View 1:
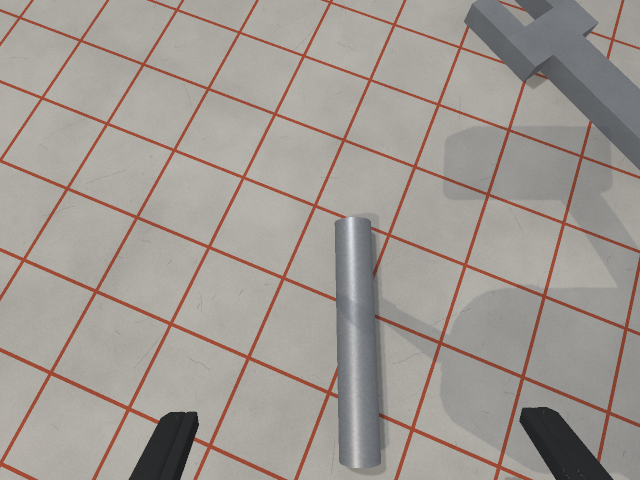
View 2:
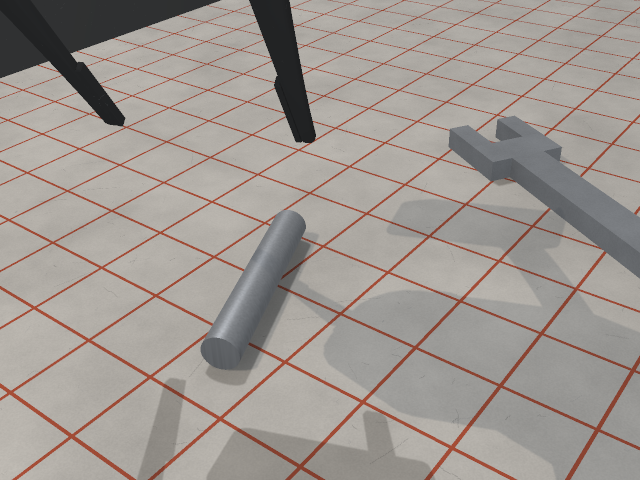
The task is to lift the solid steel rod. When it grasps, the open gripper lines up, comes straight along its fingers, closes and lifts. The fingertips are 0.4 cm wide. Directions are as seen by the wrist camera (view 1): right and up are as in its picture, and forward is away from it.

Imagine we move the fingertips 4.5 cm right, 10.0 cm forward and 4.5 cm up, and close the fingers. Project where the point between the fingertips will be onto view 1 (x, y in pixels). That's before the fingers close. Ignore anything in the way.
(433, 227)

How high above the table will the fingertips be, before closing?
0.8 cm

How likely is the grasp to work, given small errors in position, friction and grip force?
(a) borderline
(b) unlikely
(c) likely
b
